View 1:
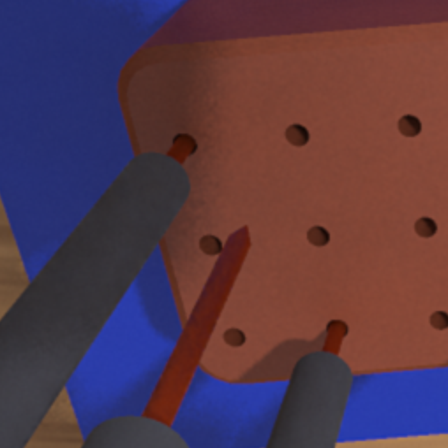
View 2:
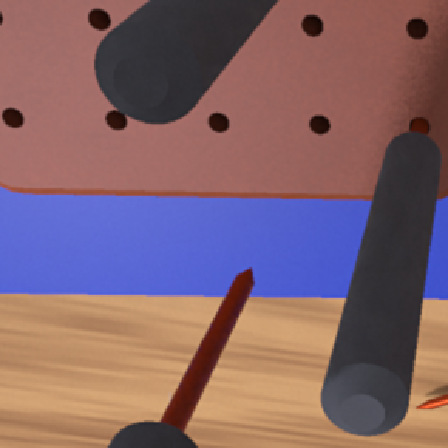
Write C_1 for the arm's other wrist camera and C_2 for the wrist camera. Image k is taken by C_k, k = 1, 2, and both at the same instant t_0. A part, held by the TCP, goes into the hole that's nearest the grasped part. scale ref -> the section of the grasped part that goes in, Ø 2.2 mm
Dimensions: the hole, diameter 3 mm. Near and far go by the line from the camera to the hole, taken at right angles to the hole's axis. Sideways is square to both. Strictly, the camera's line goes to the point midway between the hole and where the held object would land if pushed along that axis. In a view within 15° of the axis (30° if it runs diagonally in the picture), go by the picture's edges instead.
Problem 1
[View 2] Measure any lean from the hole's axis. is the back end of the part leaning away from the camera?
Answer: no
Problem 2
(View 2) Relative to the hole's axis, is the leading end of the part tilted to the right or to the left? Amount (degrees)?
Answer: 1 deg right
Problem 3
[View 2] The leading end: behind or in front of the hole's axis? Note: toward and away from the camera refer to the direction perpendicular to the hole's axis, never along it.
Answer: Behind
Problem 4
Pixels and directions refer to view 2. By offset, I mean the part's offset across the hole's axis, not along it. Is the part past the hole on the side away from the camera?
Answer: Yes
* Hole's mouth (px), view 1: (297, 135)
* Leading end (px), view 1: (246, 226)
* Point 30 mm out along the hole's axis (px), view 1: (244, 239)
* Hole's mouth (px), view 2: (319, 124)
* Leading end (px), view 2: (250, 268)
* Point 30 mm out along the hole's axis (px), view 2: (280, 213)
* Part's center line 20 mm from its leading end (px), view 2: (205, 359)
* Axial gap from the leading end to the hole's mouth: 36.2 mm
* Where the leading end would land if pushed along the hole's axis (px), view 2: (304, 151)
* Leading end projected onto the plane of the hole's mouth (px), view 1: (310, 102)
